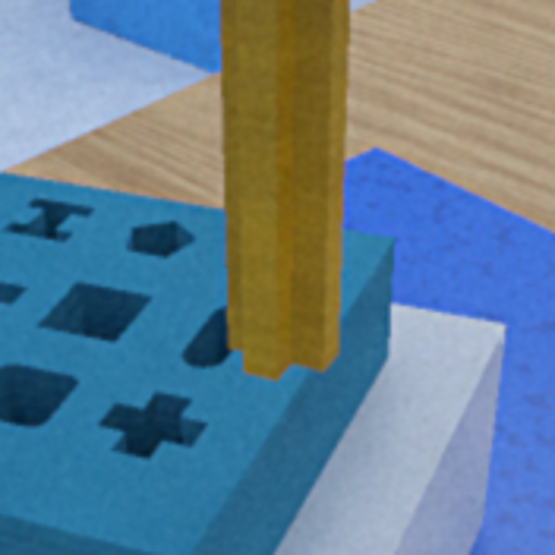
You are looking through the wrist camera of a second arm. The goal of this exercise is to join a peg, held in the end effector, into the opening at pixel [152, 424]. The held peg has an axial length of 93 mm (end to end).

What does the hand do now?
Swing the peg's back end 2 degrees toward the camera, pivoting on its bottom. Twist it 4 degrees counterclockwise, as seen from its back end. Move the peg 23 mm left and 9 mm away from the camera. Then guide it straight in.
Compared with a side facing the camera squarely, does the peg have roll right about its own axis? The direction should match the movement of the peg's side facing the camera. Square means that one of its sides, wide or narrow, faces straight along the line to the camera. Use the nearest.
No
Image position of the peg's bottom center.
(283, 351)
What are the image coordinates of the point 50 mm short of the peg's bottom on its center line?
(284, 40)
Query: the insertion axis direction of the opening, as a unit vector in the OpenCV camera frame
[0.05, 0.72, 0.70]
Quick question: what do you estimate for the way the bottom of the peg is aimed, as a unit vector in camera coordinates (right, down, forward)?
[0.03, 0.75, 0.66]
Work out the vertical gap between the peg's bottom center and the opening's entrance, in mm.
20 mm
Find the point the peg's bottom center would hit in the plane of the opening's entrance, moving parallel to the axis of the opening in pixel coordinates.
(284, 448)
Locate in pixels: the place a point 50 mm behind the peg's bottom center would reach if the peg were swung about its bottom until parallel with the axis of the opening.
(277, 46)
